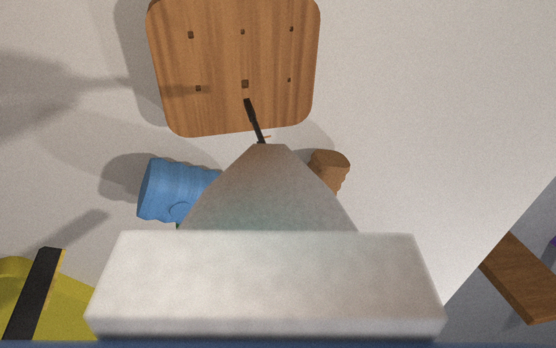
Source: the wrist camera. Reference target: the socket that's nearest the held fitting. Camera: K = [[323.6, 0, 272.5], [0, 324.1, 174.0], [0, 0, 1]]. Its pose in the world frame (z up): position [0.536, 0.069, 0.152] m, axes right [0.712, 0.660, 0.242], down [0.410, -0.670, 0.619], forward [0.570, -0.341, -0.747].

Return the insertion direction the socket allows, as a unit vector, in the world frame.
[0.00, 0.00, -1.00]
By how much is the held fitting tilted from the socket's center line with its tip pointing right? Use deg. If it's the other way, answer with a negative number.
0
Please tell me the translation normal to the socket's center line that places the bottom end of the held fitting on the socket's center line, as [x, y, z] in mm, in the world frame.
[1.2, 1.9, 0.0]
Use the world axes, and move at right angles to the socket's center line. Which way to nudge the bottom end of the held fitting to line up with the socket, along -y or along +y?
+y
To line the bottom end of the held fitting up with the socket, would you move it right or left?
right
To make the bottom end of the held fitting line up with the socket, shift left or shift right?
right
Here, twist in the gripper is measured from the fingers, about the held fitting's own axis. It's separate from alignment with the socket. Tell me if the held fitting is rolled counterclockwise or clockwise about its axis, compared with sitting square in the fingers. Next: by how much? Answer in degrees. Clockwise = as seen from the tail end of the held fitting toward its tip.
Can't tell exactly from this view: somewhere between 10 degrees clockwise and 21 degrees counterclockwise. I'd look again from closer, or from another side.
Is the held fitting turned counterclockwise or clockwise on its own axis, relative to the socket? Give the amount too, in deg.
Unclear from this view: somewhere between 11 degrees clockwise and 20 degrees counterclockwise. I'd look again from closer, or from another side.
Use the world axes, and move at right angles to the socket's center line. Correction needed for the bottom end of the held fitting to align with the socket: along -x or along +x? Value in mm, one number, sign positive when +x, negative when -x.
1
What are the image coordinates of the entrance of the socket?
(244, 84)
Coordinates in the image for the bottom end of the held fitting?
(246, 102)
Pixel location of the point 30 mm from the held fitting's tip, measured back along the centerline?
(260, 138)
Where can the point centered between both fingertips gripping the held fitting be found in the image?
(268, 165)
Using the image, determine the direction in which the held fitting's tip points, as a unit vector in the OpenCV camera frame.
[-0.22, -0.58, 0.78]
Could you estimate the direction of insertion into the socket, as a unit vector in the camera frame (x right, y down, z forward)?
[-0.24, -0.62, 0.75]
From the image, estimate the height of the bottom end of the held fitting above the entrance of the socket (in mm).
16 mm
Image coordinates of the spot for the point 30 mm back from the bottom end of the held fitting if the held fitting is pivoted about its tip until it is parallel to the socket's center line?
(262, 141)
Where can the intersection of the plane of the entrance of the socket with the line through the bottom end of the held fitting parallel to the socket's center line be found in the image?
(240, 85)
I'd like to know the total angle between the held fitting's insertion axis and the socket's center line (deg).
3 degrees
